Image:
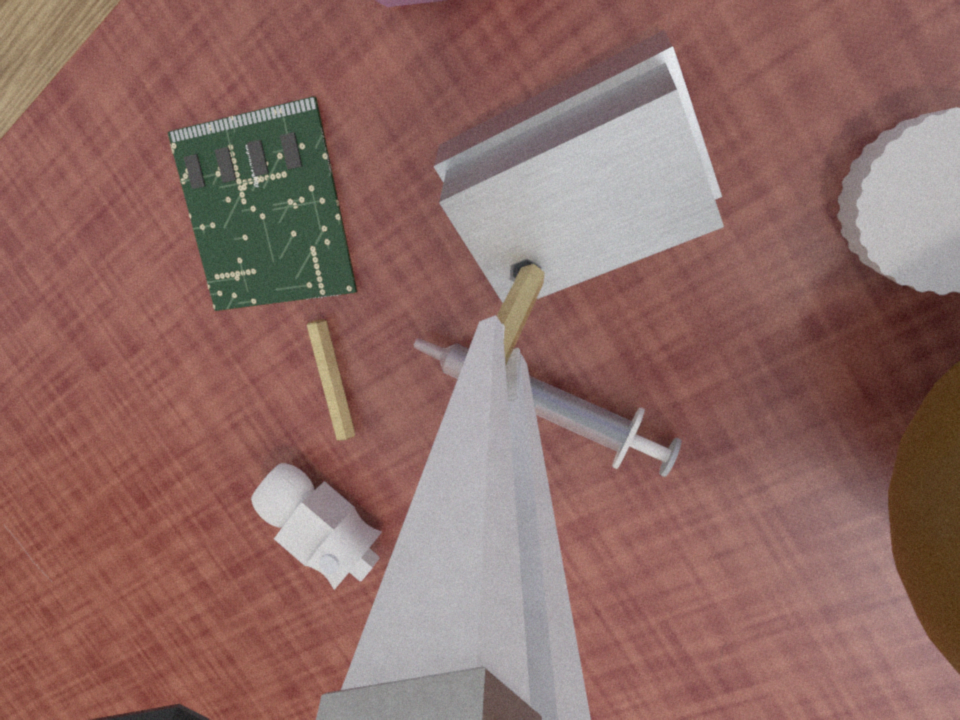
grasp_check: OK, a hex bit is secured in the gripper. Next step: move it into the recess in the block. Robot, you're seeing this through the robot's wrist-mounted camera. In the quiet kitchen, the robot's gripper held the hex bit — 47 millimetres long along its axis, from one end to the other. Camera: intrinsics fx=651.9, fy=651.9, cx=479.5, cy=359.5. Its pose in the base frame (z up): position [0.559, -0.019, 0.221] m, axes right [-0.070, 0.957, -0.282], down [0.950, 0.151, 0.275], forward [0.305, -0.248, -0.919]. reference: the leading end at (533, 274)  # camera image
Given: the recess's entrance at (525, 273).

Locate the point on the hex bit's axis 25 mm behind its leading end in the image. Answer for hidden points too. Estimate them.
(508, 325)
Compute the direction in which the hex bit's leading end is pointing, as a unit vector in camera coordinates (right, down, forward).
[0.33, -0.64, 0.69]
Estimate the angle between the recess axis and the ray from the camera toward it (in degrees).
34°
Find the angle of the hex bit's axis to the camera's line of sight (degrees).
38°
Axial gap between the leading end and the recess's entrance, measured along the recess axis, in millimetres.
1.9 mm
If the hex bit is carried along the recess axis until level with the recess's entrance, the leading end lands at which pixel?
(533, 271)
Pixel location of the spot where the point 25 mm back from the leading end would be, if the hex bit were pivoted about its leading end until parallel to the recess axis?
(532, 327)
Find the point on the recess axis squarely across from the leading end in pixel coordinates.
(525, 276)
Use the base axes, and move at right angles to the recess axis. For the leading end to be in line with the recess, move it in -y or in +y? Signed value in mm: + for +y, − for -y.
-2.3
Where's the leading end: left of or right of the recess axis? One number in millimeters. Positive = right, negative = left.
2.3
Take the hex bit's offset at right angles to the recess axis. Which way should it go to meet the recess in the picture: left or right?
Left
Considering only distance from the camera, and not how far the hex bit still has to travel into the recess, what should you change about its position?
Move it farther from the camera
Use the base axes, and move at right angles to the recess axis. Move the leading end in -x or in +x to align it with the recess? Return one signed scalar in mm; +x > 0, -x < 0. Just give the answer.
0.9
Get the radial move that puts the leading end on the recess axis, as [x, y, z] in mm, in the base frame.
[0.9, -2.3, 0.1]
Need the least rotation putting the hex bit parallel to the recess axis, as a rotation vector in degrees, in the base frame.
[-14, 0, 7]
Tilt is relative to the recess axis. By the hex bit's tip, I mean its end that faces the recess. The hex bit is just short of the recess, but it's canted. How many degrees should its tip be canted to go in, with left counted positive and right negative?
+15°
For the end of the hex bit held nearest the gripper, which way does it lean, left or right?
left
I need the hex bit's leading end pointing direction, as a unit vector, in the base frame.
[-0.42, 0.04, -0.90]
